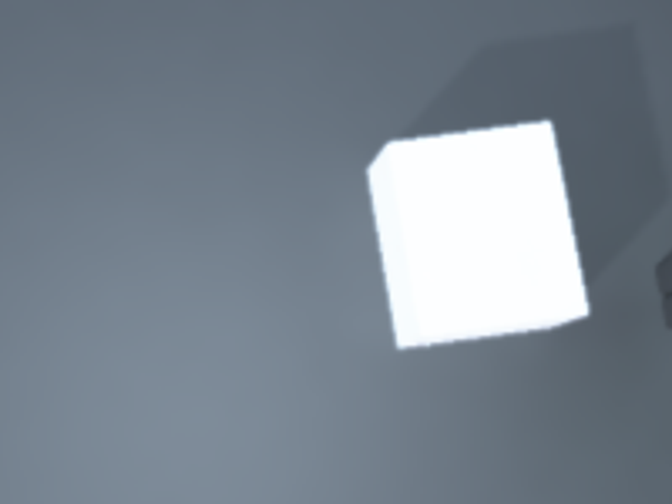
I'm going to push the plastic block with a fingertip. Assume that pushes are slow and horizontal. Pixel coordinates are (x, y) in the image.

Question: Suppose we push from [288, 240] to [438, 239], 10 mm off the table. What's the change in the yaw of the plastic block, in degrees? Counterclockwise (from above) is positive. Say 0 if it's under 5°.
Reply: 0
